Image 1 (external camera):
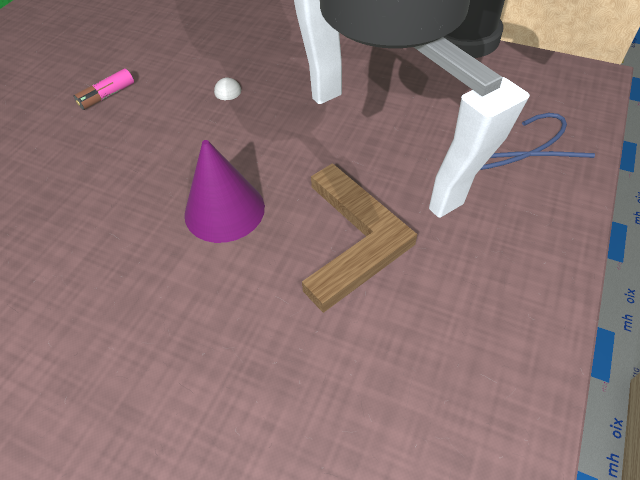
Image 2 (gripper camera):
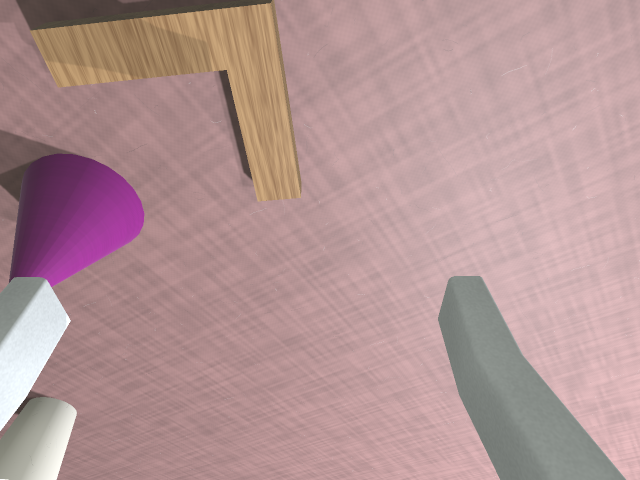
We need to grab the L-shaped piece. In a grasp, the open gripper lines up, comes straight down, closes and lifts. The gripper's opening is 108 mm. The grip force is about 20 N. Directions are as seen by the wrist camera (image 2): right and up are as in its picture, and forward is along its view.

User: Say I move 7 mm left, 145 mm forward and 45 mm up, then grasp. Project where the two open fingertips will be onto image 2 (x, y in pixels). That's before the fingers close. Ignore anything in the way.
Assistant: [191, 196] and [364, 195]

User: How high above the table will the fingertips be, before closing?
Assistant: 5 mm

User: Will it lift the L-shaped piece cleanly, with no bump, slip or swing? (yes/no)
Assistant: yes
